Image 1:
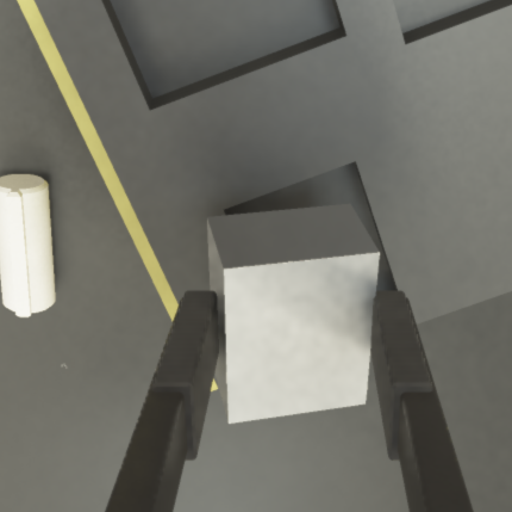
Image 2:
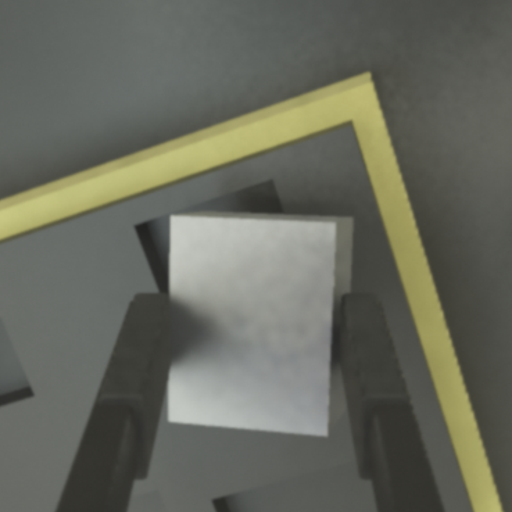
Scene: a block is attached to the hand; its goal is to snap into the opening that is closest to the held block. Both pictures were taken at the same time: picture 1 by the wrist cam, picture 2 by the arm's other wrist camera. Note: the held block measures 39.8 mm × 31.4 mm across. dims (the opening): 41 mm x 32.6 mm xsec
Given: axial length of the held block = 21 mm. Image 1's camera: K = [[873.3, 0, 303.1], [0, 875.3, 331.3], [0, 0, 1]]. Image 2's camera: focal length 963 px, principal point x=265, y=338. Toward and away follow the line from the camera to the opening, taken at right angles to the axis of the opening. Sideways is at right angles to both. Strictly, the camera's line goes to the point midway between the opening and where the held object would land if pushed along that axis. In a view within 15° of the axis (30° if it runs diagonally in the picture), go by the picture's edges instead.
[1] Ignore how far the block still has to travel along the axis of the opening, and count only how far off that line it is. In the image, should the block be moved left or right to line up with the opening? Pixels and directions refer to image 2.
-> Left

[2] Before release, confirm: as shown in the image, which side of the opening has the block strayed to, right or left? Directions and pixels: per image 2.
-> Right

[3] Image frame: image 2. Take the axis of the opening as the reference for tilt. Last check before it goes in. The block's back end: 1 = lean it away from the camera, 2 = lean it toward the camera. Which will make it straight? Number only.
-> 1

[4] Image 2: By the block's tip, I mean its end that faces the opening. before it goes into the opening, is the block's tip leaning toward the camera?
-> no

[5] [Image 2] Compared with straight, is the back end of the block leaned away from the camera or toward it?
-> Toward the camera

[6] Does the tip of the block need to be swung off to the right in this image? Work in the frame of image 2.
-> No.

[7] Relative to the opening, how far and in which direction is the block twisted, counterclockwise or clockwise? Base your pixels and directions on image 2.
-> It's twisted 19.4° clockwise.

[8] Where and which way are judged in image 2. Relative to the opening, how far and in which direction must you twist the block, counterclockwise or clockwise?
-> Twist it 19.4° counterclockwise.

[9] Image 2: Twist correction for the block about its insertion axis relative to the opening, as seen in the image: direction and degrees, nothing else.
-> counterclockwise 19.4°
